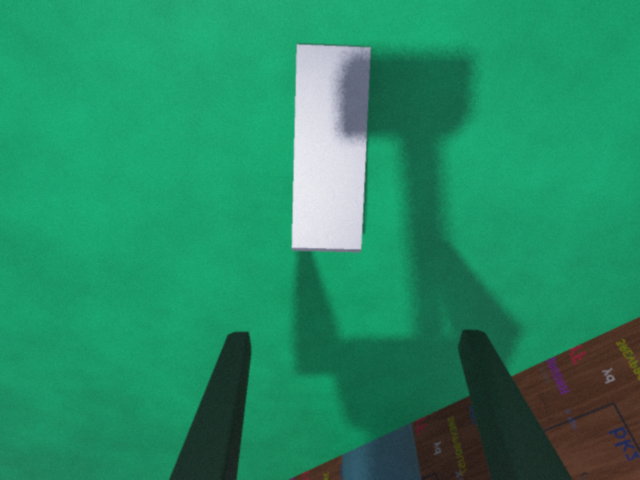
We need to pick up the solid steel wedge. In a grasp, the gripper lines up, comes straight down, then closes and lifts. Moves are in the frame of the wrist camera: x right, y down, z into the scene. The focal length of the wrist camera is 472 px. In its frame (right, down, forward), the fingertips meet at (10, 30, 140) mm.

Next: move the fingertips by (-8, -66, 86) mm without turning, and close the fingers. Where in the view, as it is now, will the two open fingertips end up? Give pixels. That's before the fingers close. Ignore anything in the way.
(260, 164) and (390, 163)

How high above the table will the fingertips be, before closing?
20 mm

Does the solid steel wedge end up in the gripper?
Yes.

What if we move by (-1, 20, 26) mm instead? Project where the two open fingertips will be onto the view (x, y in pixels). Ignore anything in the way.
(258, 380) and (434, 378)

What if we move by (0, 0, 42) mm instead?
(266, 317) and (427, 315)
